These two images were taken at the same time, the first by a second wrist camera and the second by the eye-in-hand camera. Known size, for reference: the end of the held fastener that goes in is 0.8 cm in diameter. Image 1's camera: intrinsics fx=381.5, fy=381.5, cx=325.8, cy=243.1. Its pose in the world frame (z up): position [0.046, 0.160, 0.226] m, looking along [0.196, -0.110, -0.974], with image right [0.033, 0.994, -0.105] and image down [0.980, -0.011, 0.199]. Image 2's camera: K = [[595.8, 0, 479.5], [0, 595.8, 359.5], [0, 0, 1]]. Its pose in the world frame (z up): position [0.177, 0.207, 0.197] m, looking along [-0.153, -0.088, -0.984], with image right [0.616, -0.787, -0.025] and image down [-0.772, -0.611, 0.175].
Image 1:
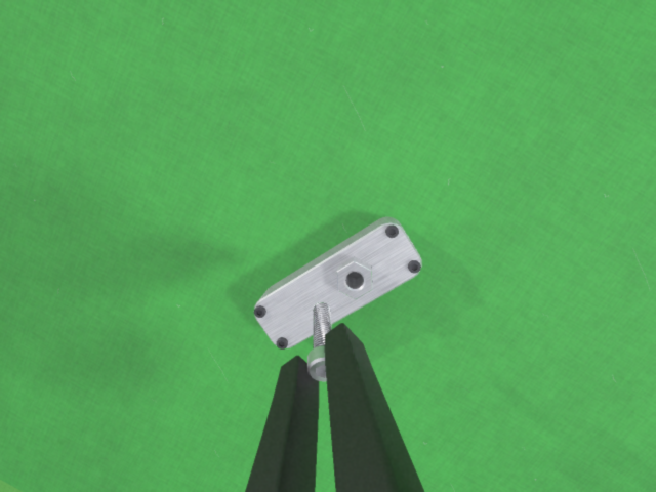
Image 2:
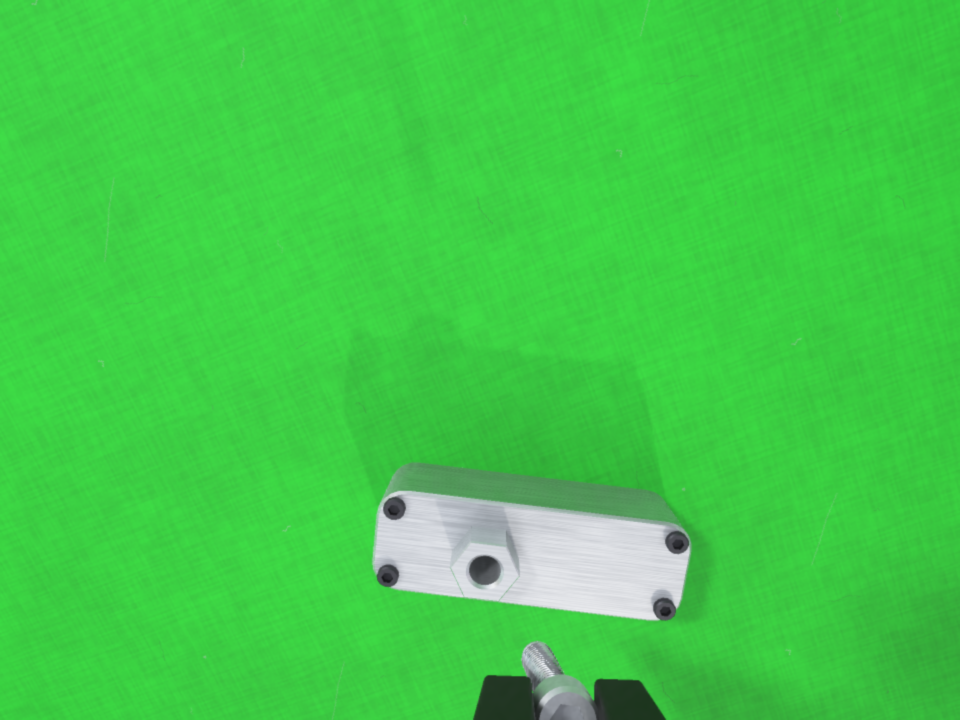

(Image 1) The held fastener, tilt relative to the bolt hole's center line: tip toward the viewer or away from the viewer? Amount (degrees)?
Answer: 16° toward
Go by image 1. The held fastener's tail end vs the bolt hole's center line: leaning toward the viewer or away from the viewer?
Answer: Away
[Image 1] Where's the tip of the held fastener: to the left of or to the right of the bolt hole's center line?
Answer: Left
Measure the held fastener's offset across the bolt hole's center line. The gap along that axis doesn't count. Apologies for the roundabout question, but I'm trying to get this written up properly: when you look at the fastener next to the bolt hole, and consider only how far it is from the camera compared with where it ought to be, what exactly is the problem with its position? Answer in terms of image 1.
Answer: It's too far from the camera
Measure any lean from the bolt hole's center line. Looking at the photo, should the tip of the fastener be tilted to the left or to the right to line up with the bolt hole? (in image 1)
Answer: To the right.
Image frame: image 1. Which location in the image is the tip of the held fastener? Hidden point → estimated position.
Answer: (321, 308)
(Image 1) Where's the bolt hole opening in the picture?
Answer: (354, 280)
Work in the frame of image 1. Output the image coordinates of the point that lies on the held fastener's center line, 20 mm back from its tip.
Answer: (323, 340)
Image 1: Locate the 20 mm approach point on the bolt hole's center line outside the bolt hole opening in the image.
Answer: (353, 293)
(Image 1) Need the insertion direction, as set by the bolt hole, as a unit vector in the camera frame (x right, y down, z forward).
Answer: [0.11, -0.20, 0.97]
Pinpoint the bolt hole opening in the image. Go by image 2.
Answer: (484, 572)
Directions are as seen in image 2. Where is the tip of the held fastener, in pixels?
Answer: (537, 657)
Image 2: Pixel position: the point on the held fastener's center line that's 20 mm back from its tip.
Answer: (552, 690)
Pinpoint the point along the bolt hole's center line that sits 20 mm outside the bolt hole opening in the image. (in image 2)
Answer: (483, 612)
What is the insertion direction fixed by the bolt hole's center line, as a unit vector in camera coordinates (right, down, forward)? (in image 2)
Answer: [0.03, -0.17, 0.98]
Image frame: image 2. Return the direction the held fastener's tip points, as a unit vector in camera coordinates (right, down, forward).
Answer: [-0.06, 0.15, 0.99]
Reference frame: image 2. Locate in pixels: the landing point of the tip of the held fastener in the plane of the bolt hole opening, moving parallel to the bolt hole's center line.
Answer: (530, 589)
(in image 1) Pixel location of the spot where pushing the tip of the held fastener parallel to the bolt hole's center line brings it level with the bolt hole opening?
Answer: (328, 288)
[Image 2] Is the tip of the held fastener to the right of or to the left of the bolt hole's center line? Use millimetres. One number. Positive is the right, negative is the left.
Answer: 13.1
